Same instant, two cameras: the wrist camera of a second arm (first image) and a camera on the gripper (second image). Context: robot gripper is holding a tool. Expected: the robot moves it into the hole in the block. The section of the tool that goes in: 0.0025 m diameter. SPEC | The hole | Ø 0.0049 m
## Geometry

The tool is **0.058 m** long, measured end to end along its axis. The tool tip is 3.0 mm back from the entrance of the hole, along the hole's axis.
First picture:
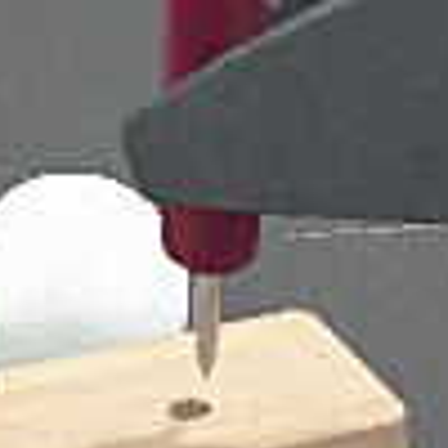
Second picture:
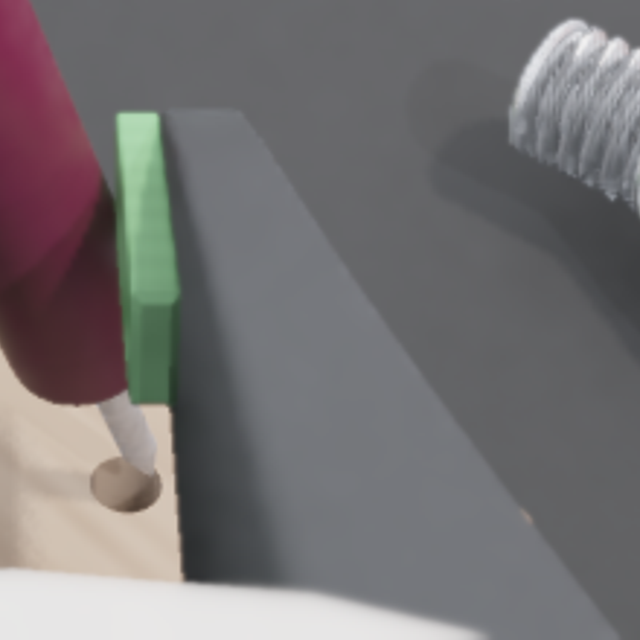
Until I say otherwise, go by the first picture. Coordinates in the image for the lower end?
[205, 378]

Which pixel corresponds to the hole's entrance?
[188, 409]

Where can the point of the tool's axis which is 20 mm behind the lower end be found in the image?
[209, 231]

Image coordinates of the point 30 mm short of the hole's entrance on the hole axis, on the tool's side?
[159, 130]

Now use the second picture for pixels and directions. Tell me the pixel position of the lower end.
[150, 473]

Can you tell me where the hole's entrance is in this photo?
[126, 484]

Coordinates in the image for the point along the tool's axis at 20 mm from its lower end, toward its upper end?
[78, 323]

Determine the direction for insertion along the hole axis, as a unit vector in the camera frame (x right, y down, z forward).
[0.01, 0.80, 0.60]

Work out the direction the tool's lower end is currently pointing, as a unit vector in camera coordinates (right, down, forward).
[0.28, 0.62, 0.73]

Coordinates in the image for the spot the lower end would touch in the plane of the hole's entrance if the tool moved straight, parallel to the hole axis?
[149, 503]

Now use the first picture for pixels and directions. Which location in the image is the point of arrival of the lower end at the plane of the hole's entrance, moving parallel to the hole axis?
[208, 405]

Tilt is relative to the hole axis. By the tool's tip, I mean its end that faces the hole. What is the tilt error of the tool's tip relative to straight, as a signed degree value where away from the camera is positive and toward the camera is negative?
+20°

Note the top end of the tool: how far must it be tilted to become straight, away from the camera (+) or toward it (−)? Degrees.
20°

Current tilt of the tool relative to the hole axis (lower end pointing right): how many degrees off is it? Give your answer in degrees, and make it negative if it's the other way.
-5

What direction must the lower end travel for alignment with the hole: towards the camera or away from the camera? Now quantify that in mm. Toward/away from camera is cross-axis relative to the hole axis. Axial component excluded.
Towards, 0.7 mm

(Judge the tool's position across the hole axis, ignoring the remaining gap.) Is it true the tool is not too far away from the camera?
No

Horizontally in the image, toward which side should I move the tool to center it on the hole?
The left.

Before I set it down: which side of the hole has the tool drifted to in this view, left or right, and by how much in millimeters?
Right, 2.1 millimeters

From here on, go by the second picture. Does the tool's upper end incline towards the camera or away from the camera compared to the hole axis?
Towards

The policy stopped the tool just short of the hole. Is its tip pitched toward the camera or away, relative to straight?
Its tip is pitched away from the camera.
